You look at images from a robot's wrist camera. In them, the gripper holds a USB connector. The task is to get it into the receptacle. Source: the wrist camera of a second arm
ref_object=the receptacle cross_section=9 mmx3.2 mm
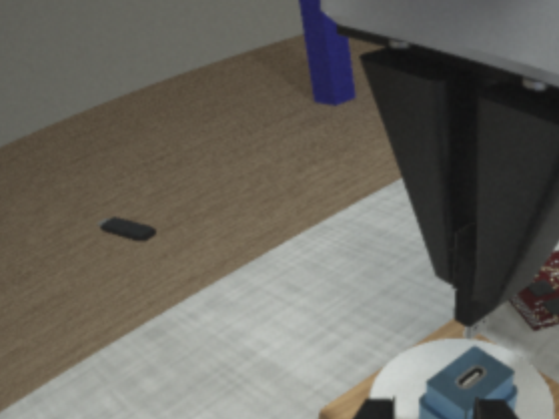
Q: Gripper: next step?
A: It's lined up and straight, so guide it straight in.

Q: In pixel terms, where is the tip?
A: (475, 331)

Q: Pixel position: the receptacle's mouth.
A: (471, 377)

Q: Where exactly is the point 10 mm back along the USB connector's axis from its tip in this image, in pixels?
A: (478, 303)

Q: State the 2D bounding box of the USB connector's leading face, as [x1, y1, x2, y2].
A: [463, 323, 487, 340]

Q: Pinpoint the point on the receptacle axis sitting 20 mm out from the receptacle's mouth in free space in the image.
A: (476, 325)

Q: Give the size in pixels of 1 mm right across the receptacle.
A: 3.5

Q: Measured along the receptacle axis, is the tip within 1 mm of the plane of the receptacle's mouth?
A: no

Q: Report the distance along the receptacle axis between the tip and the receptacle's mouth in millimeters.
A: 18 mm

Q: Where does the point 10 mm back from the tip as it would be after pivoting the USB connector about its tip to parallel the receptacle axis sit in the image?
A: (478, 303)

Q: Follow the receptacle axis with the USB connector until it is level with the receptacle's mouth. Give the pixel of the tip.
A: (471, 377)

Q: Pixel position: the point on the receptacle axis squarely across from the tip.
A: (475, 331)
